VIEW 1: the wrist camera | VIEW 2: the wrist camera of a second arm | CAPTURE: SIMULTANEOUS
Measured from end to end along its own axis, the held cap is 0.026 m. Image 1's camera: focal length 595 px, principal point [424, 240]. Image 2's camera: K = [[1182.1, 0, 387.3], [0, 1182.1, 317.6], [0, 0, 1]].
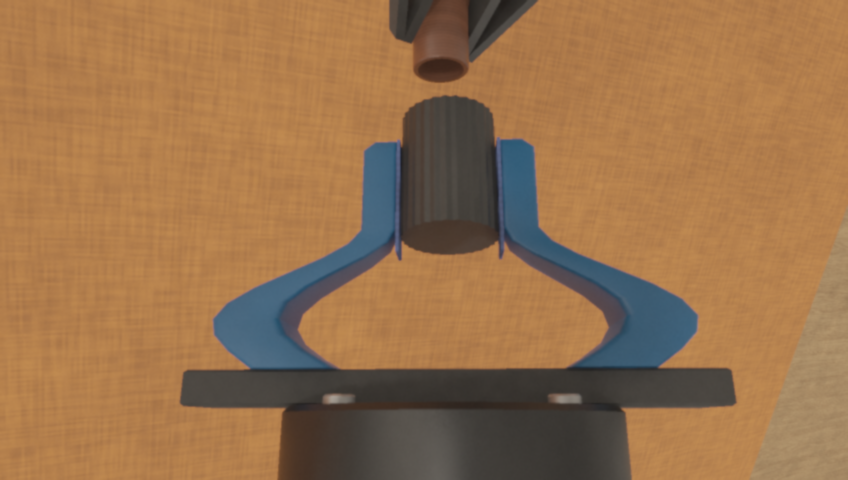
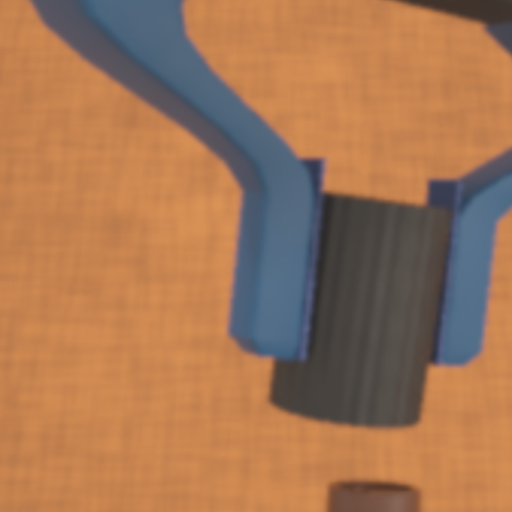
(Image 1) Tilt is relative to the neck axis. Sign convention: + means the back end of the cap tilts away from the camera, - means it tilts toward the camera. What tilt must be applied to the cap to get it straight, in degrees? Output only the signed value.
+9.0

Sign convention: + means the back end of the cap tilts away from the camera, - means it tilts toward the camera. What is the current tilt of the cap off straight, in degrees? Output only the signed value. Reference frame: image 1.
-9.0

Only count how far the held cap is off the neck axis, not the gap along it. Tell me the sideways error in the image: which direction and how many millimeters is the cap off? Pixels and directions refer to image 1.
Right, 1 mm

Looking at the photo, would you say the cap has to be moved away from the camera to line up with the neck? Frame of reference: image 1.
No
